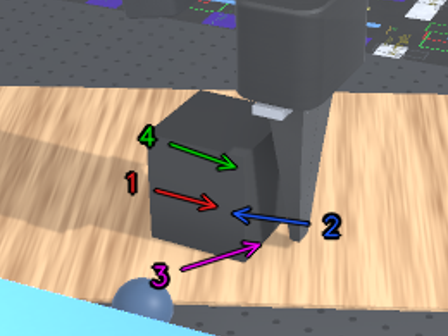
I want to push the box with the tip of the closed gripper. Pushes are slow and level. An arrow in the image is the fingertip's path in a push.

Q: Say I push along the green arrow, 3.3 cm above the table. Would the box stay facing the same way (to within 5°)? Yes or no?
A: No
